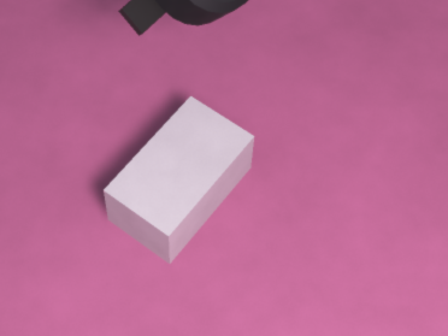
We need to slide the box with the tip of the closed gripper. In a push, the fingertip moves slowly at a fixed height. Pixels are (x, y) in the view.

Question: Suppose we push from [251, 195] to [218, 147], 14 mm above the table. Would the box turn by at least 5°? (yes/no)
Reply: yes
